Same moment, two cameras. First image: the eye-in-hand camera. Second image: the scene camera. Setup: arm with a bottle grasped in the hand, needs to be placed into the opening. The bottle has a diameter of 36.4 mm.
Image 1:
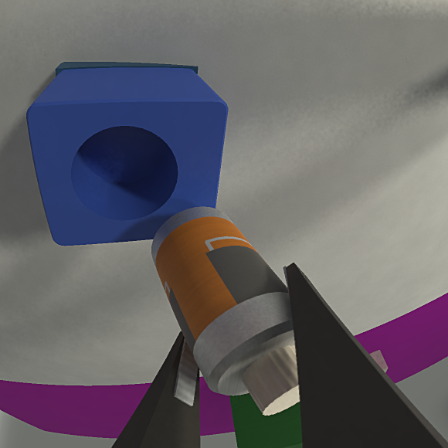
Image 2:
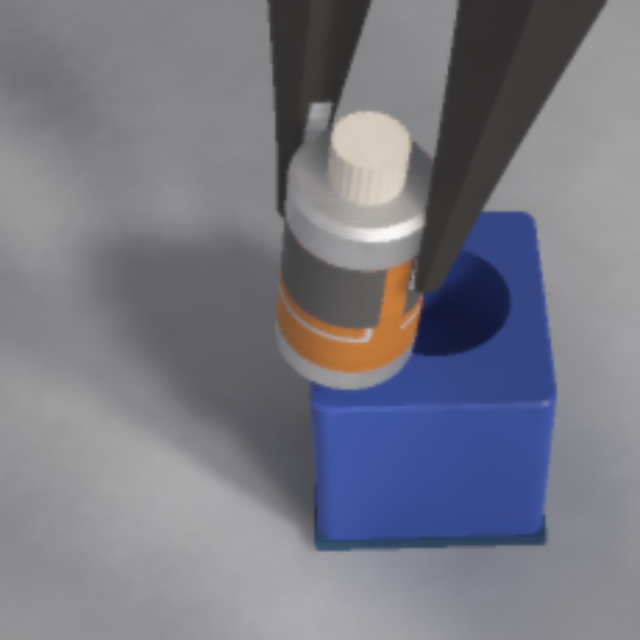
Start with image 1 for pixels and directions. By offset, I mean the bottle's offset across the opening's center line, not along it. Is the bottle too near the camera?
No
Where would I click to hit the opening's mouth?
[124, 177]
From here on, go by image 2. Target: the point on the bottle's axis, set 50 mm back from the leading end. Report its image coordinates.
[361, 211]
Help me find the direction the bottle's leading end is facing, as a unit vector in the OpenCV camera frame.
[-0.12, 0.55, 0.83]
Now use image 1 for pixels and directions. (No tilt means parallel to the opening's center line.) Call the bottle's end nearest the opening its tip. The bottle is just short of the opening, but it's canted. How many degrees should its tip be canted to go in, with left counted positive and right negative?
-6.7°
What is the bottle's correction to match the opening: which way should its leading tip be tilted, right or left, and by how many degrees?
Right, 6.7 degrees
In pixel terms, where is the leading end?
[192, 241]
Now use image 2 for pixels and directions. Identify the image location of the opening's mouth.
[434, 299]
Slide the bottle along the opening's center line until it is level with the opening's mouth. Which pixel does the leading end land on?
[345, 370]
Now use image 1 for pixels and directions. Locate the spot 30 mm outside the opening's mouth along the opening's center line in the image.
[128, 227]
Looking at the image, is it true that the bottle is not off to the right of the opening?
No
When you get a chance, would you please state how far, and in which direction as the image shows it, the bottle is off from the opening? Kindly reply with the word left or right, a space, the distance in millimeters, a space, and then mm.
right 21 mm
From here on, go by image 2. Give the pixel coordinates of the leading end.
[344, 337]
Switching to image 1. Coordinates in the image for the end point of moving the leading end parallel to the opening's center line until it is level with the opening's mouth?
[186, 221]
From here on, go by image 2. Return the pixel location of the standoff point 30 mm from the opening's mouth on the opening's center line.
[436, 220]
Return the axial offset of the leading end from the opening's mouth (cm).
1.3 cm
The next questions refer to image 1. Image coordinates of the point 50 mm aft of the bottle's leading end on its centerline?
[249, 334]
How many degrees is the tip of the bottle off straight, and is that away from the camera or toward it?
4.8°, away from the camera
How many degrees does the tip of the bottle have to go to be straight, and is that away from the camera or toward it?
4.8°, toward the camera
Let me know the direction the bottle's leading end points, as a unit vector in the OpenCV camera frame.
[-0.45, -0.40, 0.80]
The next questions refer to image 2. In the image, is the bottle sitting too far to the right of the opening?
No
